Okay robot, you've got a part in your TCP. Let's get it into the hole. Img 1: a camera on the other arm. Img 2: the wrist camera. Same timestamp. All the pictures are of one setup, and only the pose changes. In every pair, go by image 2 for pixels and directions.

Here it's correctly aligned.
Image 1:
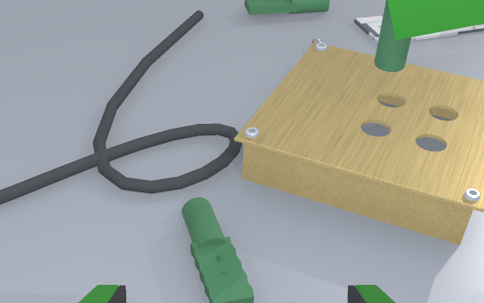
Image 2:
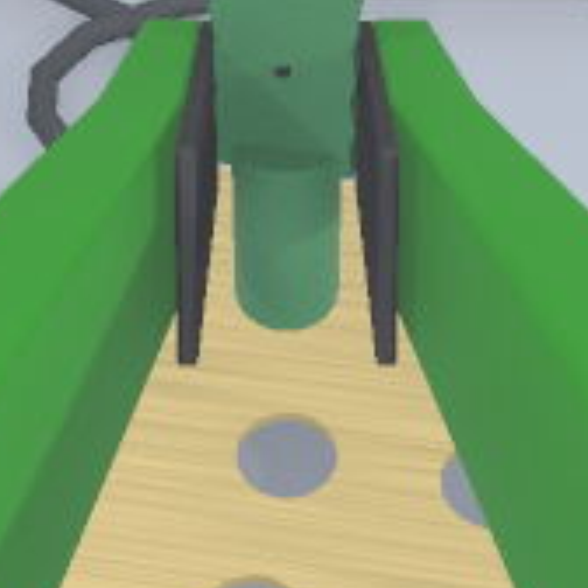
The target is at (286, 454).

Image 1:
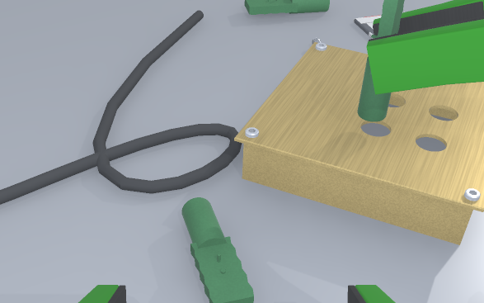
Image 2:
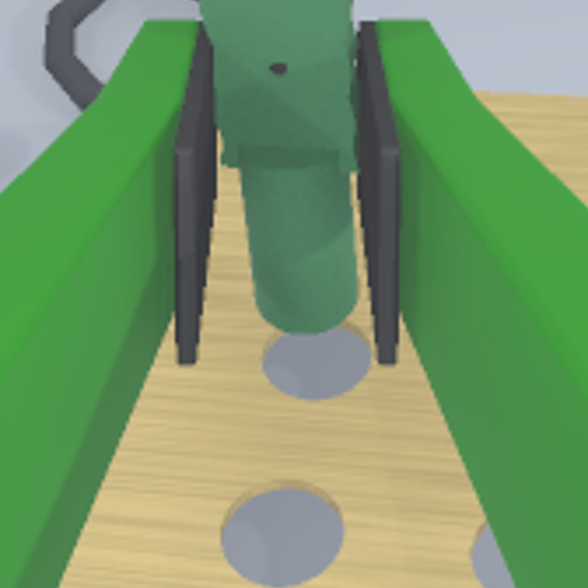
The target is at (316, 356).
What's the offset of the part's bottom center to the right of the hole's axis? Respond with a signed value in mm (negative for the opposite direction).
-0.4
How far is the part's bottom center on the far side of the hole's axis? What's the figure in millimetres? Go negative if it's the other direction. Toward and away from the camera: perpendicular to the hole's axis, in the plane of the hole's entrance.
2.9
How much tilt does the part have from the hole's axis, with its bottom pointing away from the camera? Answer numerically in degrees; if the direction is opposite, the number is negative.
0
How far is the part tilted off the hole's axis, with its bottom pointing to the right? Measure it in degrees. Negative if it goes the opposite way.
0

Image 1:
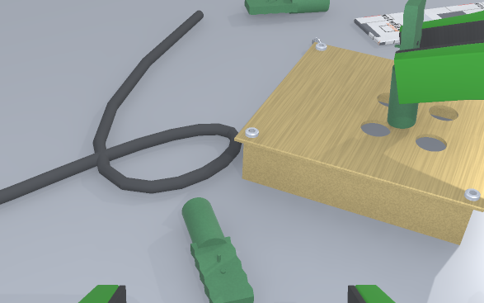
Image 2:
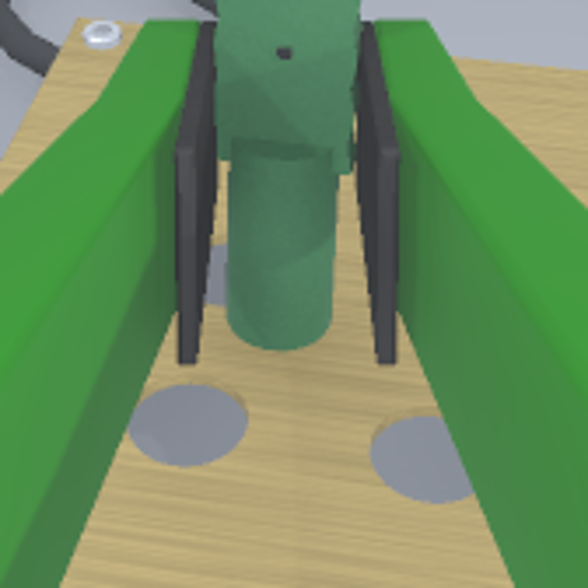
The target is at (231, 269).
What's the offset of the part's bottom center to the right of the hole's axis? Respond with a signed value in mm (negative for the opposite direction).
5.5
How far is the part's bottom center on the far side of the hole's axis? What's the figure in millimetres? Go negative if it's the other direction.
-10.0
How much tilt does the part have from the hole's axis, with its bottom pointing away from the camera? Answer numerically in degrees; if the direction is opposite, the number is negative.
-6
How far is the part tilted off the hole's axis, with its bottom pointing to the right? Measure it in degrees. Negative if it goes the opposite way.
-1
